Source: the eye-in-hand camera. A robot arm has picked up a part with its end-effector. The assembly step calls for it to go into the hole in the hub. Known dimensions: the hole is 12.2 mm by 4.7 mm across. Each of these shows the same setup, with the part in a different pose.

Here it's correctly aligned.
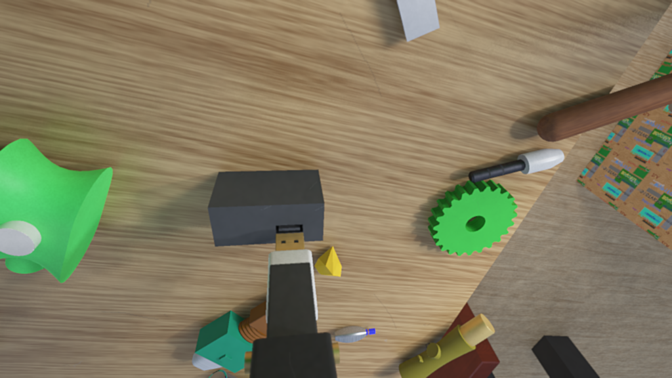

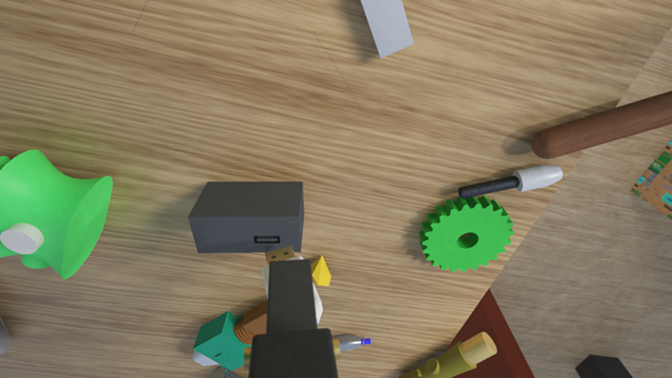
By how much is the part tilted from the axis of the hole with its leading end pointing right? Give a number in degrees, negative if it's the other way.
-13
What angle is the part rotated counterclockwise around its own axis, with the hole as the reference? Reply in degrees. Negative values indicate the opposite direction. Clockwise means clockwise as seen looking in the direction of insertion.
7
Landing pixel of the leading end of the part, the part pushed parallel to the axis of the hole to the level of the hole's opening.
x=281, y=239
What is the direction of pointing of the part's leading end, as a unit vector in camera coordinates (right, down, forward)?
[-0.32, -0.32, 0.89]
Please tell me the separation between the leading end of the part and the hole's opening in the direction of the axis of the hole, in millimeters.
8.8 mm

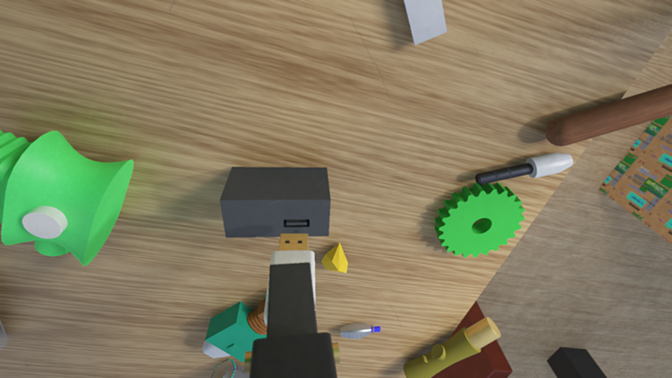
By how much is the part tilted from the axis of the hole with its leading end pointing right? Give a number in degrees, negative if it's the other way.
1
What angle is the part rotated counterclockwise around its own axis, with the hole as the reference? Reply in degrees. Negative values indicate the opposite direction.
0
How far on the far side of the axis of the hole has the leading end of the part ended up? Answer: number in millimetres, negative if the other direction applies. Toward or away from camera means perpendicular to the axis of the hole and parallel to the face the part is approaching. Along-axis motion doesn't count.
-1.5
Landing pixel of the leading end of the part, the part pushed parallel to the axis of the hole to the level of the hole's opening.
x=294, y=220
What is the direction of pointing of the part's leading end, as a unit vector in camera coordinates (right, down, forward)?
[-0.08, -0.54, 0.84]
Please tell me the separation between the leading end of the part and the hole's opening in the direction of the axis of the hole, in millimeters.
11.5 mm

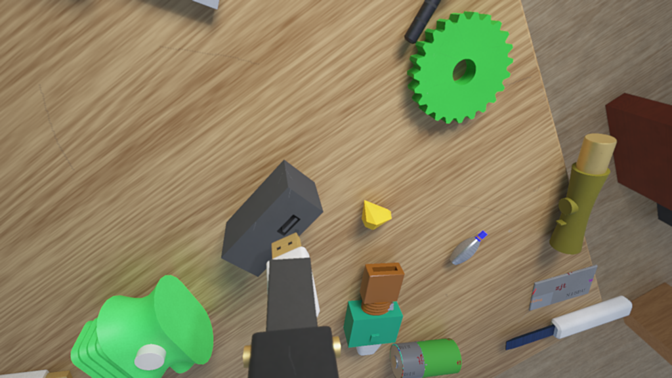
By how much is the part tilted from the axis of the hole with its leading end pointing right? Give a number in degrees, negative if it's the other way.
0
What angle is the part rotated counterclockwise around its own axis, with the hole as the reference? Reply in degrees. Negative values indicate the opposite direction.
-24
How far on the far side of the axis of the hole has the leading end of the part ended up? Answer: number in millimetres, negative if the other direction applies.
0.1
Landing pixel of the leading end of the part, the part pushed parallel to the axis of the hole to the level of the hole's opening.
x=284, y=226
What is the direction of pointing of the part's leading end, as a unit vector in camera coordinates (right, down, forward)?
[-0.21, -0.48, 0.85]
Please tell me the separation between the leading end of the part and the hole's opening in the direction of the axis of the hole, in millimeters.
11.5 mm

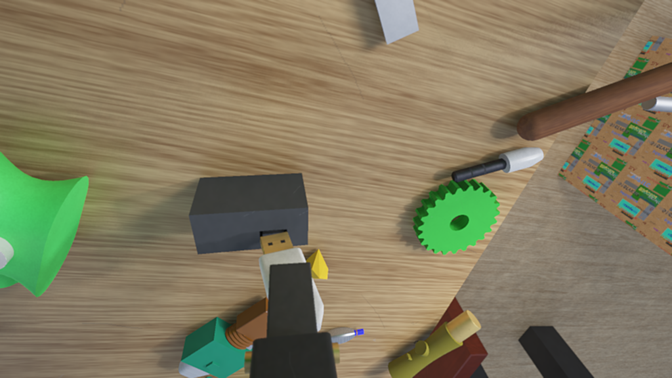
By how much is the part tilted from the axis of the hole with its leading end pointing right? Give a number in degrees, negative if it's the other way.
-10
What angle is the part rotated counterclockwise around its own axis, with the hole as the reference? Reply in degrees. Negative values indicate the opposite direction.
0
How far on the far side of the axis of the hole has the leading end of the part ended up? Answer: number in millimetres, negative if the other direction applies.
-2.0
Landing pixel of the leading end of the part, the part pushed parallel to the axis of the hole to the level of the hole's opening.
x=273, y=230
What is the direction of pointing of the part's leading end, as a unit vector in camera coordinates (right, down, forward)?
[-0.36, -0.53, 0.77]
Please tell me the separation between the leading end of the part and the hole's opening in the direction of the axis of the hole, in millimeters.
4.8 mm

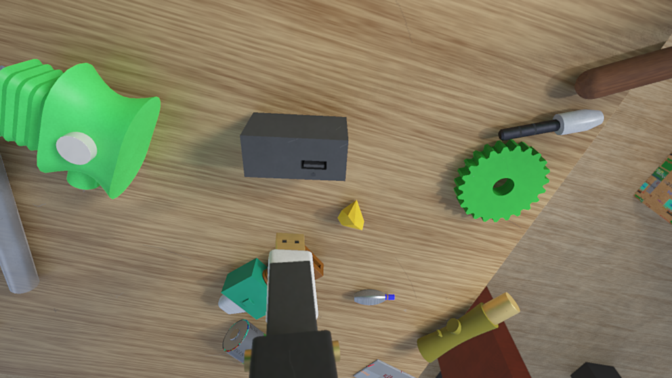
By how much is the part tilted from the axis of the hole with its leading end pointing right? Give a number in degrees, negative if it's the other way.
-7
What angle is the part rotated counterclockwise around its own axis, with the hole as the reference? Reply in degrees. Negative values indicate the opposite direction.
-8
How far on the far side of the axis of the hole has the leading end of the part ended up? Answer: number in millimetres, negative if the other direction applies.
22.4
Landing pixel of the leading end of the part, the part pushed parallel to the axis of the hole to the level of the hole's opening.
x=295, y=201
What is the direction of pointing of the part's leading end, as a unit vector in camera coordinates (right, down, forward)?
[-0.15, -0.54, 0.83]
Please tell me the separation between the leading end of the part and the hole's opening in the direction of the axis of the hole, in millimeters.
27.2 mm
